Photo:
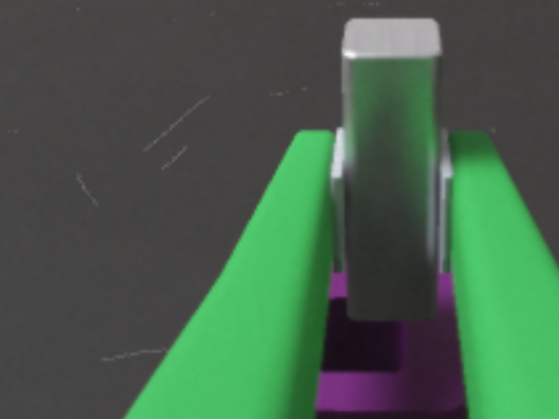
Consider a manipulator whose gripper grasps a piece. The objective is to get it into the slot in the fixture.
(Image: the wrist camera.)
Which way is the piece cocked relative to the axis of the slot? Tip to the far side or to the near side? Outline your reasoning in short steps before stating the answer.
Tip at (392, 290)
30 mm back along its center line: (392, 91)
If it were straight, that would be at (389, 97)
The difference has a component of 7.2 px to the far side
At about 2.98 px/mm, that's 7.2 / 2.98 = 2.4 mm
Its top leans asin(2.4 / 30) = 5° that way, so its tip points to the near side
Final answer: Near side

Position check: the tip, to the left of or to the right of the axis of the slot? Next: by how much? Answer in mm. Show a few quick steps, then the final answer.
Tip at (392, 290), slot at (361, 333)
Gap along the axis ≈ 7.9 mm
Pushed straight in, it lands at (392, 335)
Its miss has a component of 31.0 px right
Scale that way ≈ 6.78 px/mm
Offset = 31.0 / 6.78 = 4.6 mm
Final answer: 4.6 mm right

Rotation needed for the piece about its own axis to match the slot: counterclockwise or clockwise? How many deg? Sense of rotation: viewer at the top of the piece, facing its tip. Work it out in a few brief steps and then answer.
Across its tip, its midline runs from (348, 290) to (435, 290)
Matched to the slot, that would run from (348, 290) to (435, 291)
So it's rolled about 2° counterclockwise
Final answer: 2 degrees clockwise

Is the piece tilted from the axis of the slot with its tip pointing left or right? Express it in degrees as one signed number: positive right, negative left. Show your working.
Tip at (392, 290)
30 mm back along its center line: (392, 91)
If it were straight, that would be at (389, 97)
The difference has a component of 3.1 px right
At about 7.62 px/mm, that's 3.1 / 7.62 = 0.4 mm
Its top leans asin(0.4 / 30) = 1° that way, so its tip points left
Final answer: -1

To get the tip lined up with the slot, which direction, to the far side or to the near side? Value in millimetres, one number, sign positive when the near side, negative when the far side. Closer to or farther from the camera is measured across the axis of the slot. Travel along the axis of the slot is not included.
-0.8
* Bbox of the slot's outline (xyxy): [309, 297, 408, 373]
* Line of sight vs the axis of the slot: 54 degrees
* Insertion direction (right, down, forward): [0.01, 0.88, 0.48]
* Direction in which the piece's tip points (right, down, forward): [0.00, 0.92, 0.40]
